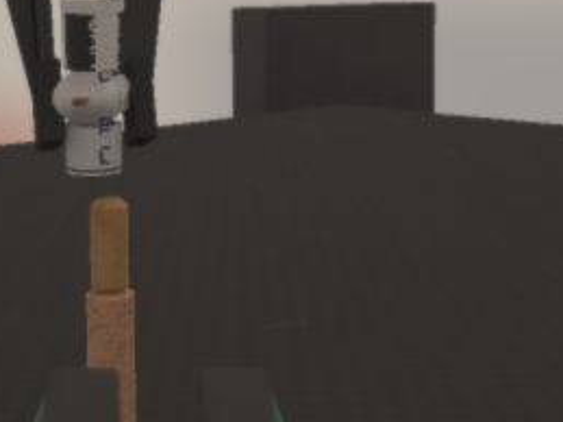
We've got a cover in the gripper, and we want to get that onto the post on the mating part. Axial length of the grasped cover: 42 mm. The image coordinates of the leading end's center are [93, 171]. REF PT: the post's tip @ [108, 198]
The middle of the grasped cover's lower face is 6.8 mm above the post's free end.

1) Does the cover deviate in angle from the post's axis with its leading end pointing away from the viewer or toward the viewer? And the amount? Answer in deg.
Away, 2 degrees
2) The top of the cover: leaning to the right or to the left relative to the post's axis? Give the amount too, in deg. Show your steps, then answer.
Leading end at [93, 171]
30 mm back along its center line: [92, 47]
If it were straight, that would be at [91, 47]
The difference has a component of 0.7 px to the right
At about 4.19 px/mm, that's 0.7 / 4.19 = 0.2 mm
Its top leans asin(0.2 / 30) = 0° that way
=> 0 degrees
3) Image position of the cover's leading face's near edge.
[93, 177]
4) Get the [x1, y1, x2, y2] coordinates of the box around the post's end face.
[96, 196, 120, 201]
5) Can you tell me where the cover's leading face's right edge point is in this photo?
[121, 171]
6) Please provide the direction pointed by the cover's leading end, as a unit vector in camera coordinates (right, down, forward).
[0.00, 0.99, 0.11]
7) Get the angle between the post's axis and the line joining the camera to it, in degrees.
80 degrees
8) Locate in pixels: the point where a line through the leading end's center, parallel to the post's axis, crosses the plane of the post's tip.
[94, 199]
